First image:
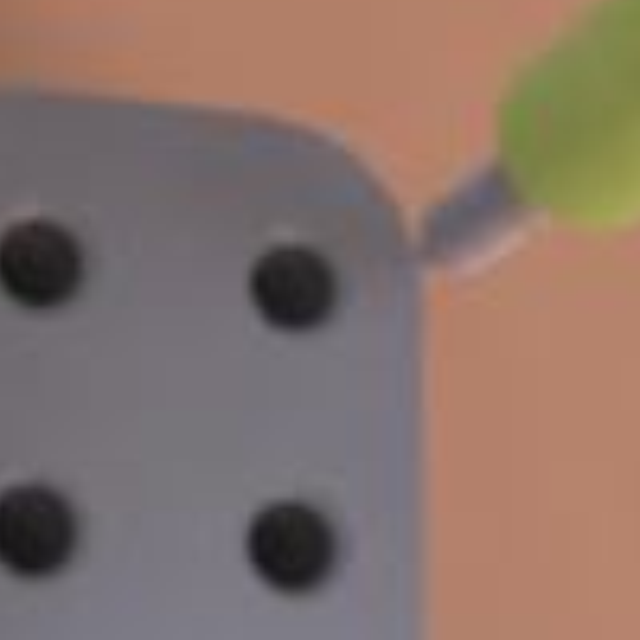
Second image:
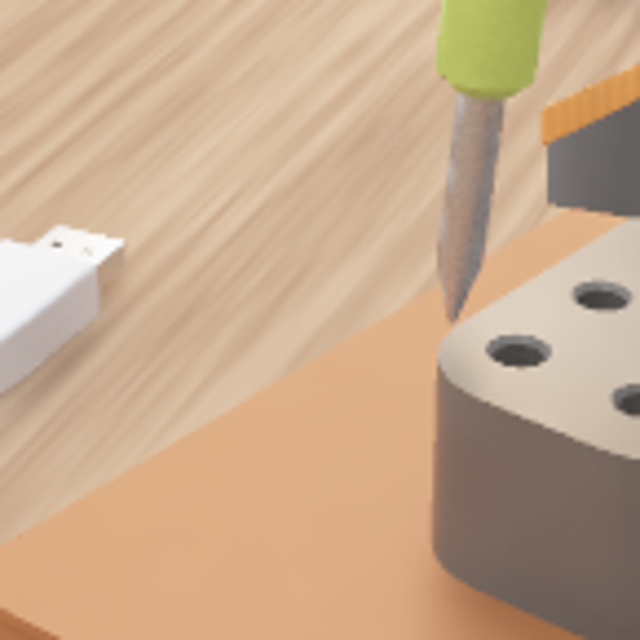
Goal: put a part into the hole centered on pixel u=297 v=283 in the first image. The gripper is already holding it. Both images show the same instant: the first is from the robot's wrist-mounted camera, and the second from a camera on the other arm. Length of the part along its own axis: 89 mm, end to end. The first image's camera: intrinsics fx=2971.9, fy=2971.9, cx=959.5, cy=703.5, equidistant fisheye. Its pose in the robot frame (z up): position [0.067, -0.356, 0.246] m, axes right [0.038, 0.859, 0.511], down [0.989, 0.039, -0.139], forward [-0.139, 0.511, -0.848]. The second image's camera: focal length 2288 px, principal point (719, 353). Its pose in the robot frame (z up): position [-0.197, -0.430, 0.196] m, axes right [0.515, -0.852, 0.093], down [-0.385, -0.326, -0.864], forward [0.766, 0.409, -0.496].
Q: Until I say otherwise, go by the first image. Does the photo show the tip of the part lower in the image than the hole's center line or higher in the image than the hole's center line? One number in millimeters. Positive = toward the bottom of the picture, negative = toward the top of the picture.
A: -3
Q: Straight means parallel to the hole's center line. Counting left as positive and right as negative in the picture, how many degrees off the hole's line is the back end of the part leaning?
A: 3°
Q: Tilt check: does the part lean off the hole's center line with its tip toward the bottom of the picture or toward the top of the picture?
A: Up
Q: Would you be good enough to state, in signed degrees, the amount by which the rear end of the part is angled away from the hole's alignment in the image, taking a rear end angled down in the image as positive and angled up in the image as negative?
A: +3°
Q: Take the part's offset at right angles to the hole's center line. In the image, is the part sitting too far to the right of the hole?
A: Yes
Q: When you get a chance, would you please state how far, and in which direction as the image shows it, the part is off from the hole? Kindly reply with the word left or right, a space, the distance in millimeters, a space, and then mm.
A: right 9 mm
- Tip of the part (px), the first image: (422, 258)
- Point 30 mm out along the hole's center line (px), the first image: (451, 153)
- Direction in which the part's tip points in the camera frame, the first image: [-0.46, 0.09, 0.88]
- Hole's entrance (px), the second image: (518, 350)
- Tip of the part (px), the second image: (451, 323)
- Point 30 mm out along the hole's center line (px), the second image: (531, 129)
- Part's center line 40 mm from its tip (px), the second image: (491, 23)
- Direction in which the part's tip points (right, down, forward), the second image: [-0.17, 0.86, 0.48]
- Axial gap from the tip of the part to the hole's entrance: 2 mm
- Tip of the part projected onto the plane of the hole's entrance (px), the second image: (450, 334)
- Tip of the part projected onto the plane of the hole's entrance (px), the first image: (414, 265)
